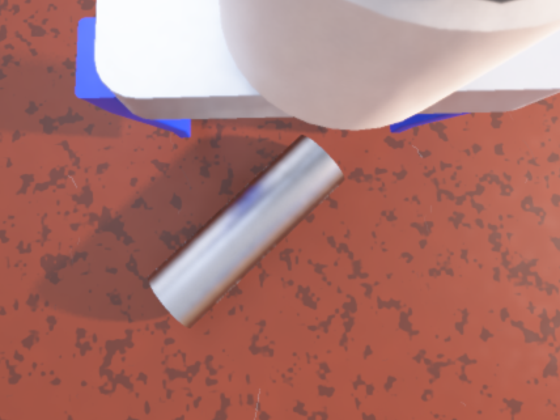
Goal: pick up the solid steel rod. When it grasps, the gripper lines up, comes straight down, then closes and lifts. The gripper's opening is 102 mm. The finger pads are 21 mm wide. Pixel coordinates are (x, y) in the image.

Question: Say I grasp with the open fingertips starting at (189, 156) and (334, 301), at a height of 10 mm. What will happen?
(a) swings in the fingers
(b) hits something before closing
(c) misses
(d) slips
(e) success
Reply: e
